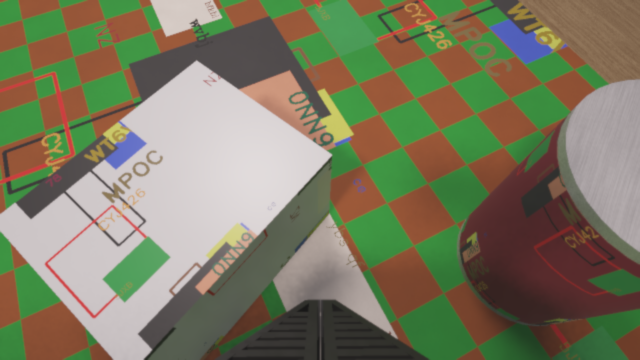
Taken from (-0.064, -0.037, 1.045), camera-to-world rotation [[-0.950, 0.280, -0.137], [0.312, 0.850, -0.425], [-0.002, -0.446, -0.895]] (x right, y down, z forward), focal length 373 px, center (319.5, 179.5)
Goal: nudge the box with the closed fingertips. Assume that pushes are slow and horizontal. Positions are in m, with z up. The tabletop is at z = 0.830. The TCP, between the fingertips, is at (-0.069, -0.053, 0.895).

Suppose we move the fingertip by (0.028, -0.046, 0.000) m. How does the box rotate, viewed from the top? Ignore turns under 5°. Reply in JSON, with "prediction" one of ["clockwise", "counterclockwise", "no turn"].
{"prediction": "no turn"}
